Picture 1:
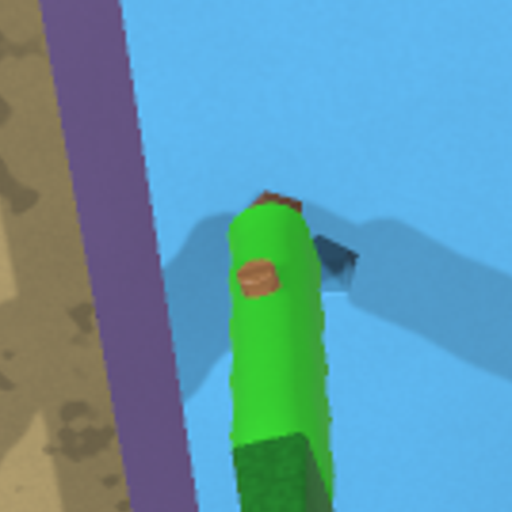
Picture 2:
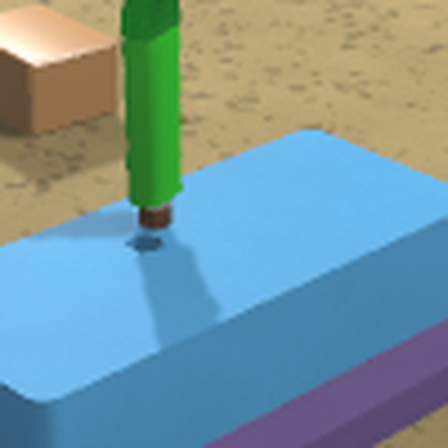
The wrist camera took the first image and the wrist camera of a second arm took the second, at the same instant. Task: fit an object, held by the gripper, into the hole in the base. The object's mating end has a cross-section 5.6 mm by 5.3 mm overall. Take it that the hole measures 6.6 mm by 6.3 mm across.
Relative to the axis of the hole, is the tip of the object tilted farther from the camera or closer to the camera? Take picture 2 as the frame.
Farther
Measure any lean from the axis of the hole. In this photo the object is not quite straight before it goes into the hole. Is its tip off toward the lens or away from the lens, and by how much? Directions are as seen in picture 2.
Away from the lens, 4.2°
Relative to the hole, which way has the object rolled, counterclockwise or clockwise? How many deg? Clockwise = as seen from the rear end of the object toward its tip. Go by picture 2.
10.4° counterclockwise
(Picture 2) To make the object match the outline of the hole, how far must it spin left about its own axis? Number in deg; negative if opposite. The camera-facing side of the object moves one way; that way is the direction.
10.4
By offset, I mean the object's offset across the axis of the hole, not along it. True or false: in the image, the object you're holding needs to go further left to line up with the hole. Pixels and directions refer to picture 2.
True
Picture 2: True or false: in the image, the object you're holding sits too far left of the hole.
False
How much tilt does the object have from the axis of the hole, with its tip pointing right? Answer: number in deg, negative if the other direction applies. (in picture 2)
2.3
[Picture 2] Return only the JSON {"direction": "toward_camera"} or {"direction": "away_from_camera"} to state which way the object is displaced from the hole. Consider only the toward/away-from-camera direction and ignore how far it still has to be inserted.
{"direction": "away_from_camera"}
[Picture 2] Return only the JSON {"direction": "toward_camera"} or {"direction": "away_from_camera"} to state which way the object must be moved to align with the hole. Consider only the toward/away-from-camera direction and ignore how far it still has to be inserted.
{"direction": "toward_camera"}
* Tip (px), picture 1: (273,215)
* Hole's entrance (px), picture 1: (321,267)
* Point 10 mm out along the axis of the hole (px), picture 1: (322,329)
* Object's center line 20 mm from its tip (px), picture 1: (279,358)
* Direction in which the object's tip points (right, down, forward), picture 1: [-0.03, -0.69, 0.72]
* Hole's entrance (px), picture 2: (144,243)
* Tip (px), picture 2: (155,222)
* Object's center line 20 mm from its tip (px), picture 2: (153,115)
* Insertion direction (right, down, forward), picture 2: [-0.02, 0.82, 0.57]
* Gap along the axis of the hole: 0 mm
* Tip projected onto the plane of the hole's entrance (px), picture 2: (155,224)
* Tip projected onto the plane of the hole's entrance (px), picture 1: (273,213)
